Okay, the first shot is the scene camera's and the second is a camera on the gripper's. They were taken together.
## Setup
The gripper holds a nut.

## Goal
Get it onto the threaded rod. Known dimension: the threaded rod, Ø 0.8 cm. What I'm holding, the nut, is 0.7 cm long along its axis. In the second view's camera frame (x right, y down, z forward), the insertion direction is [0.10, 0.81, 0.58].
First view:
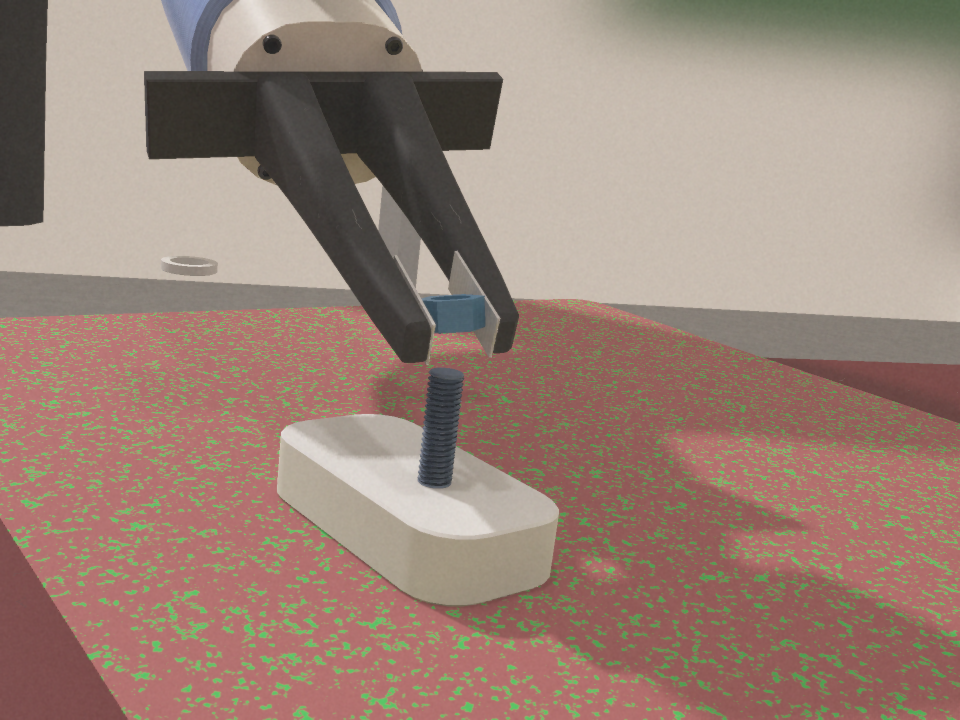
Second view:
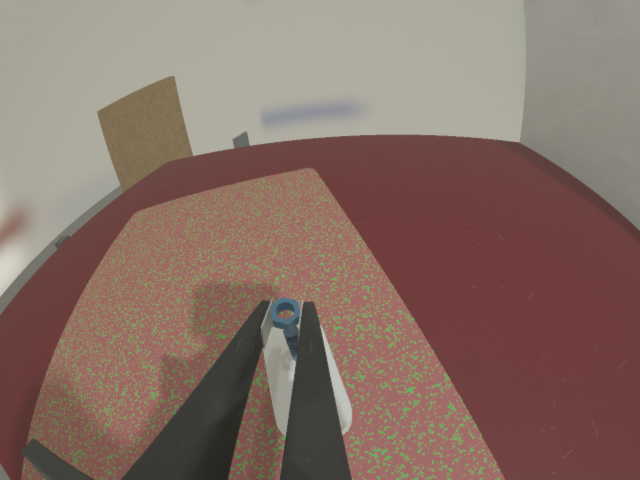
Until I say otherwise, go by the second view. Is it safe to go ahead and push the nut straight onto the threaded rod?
No. Swing the nut's upper end 3° left and 10° away from the camera, pivoting on its bottom. Then slide it straight on.
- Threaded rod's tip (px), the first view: (446, 372)
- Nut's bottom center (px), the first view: (452, 329)
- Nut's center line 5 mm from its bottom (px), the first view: (451, 306)
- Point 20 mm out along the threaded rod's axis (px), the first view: (457, 281)
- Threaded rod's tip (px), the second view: (290, 330)
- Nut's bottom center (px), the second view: (286, 317)
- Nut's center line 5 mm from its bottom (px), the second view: (285, 312)
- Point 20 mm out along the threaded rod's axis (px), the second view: (282, 303)
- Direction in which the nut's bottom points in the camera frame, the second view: [-0.01, 0.71, 0.70]
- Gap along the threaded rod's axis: 9.7 mm
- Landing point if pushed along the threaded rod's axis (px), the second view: (290, 330)
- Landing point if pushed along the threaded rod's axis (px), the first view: (447, 372)
